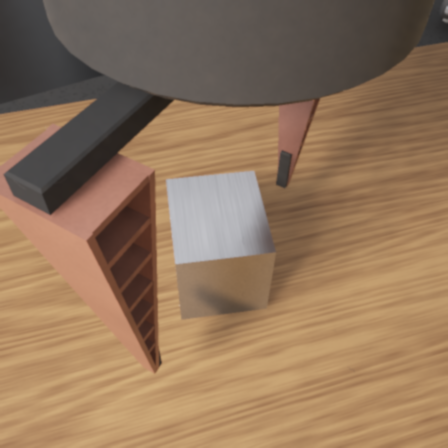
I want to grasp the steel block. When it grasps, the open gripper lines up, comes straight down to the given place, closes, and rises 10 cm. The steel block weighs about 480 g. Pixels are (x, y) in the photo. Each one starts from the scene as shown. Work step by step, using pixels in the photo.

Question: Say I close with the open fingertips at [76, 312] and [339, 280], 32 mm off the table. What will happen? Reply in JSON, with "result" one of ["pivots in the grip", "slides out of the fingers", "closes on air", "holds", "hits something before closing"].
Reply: Way in: clear.
Between the pads: nothing. They close 7 mm to the side of it.
Answer: {"result": "closes on air"}

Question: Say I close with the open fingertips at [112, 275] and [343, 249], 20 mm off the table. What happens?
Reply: Way in: clear.
The fingers overlap it by 21 mm from their tips.
Width at the pads: 35 mm
Once gripped, the pads press on it head-on.
Weight: about 480 g
Center of mass: [217, 245], 8 mm horizontally from the middle of where it's gripped
The pads can hold that.
Answer: It's held firmly, and lifts cleanly.

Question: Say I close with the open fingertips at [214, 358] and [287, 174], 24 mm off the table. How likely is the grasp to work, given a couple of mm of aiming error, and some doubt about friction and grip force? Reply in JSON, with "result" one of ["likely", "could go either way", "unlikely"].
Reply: Way in: clear.
The fingers overlap it by 16 mm from their tips.
They meet a corner or a slope.
That's too steep for friction to hold.
Answer: {"result": "unlikely"}
